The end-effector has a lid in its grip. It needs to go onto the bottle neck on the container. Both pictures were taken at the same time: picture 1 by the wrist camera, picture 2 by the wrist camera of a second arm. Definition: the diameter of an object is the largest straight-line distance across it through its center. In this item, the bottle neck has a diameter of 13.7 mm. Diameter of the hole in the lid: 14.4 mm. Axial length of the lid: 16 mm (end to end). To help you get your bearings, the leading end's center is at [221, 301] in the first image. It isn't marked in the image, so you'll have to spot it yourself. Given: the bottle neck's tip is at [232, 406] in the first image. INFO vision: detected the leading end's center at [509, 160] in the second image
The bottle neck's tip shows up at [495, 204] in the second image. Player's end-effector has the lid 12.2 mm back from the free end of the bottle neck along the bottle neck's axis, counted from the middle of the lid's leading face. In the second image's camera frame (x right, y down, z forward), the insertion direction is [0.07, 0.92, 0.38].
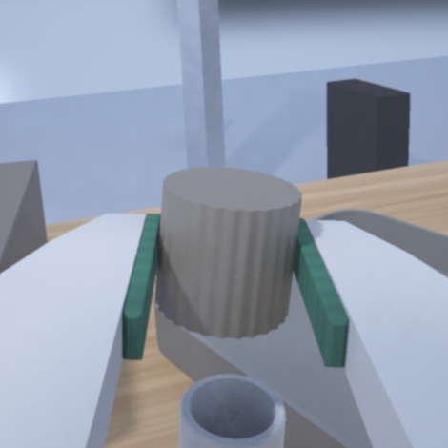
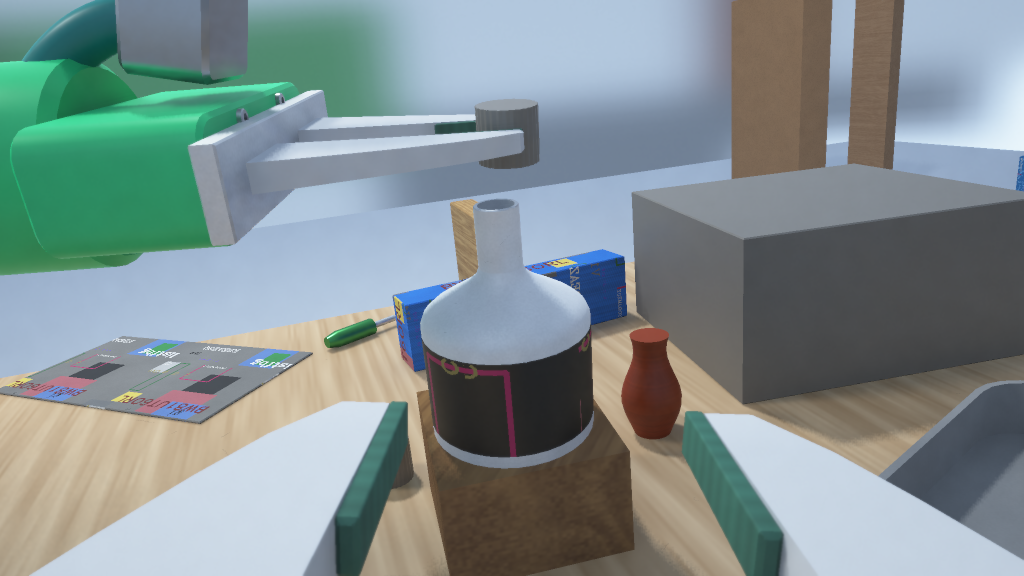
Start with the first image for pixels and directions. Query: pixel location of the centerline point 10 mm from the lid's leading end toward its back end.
[227, 231]
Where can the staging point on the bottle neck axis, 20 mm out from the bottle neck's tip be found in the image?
[239, 264]
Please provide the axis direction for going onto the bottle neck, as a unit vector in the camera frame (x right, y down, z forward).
[-0.03, 0.98, 0.21]
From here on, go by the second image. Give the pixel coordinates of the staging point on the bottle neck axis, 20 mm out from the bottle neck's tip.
[490, 136]
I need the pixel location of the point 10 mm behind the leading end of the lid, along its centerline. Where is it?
[507, 126]
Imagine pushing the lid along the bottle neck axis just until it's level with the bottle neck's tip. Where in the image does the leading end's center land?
[512, 201]
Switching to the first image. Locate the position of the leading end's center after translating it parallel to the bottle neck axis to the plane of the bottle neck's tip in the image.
[217, 381]
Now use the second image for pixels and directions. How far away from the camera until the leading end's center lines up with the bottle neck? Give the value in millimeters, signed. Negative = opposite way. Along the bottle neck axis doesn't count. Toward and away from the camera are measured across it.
-1.8
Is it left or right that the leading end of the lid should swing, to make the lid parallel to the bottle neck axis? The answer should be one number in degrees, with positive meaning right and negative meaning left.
1
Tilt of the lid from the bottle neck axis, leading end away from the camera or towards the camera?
away
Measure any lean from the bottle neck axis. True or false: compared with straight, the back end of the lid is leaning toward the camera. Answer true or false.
true
